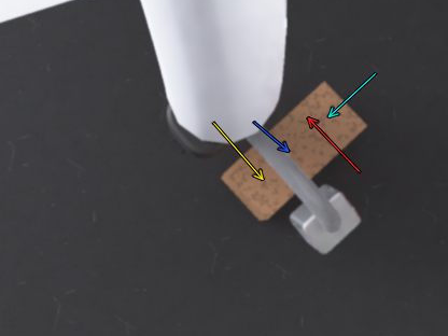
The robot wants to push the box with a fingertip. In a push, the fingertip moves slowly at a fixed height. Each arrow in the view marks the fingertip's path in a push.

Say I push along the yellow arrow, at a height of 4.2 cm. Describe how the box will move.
It slides, and turns counterclockwise by about 25° (seen from above).
